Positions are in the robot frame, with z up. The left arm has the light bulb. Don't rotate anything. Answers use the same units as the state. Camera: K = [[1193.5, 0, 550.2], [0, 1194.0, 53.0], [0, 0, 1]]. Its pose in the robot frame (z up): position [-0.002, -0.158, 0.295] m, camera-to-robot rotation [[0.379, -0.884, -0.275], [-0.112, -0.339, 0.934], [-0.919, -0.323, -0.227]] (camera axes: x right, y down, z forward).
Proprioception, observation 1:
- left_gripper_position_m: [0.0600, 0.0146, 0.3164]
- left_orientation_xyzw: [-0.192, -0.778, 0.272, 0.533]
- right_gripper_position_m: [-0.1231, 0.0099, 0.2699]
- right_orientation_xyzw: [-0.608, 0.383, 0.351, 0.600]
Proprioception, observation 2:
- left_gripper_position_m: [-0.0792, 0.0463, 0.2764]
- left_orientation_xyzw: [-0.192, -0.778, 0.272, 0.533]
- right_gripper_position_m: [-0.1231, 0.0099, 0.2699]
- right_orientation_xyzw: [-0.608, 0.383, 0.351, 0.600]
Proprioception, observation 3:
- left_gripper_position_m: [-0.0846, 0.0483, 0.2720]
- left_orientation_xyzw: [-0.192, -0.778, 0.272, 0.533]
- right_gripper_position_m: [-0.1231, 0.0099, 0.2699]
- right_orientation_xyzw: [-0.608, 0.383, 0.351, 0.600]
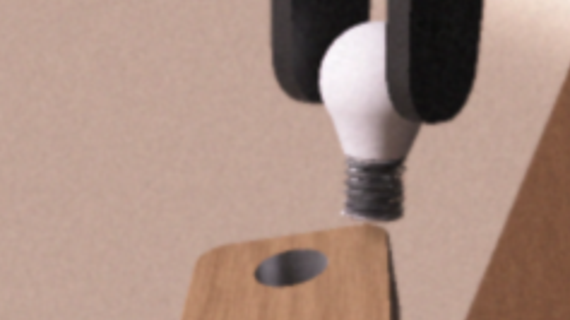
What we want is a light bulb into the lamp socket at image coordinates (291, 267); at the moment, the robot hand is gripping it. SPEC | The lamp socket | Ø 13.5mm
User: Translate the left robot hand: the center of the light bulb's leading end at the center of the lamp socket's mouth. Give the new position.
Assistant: [-0.0955, 0.0403, 0.2836]
